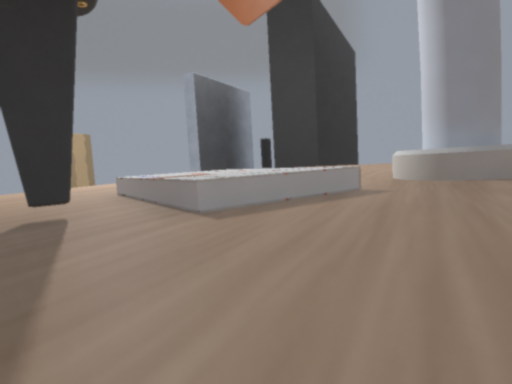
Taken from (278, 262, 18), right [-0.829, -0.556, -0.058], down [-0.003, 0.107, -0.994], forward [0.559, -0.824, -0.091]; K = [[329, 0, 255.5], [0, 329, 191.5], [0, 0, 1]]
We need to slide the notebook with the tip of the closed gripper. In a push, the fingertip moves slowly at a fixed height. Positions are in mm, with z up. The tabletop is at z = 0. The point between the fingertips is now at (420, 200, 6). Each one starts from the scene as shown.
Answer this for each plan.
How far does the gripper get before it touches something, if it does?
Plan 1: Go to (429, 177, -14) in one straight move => About 10 mm
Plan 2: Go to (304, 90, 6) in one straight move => About 43 mm
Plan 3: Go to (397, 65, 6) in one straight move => About 40 mm
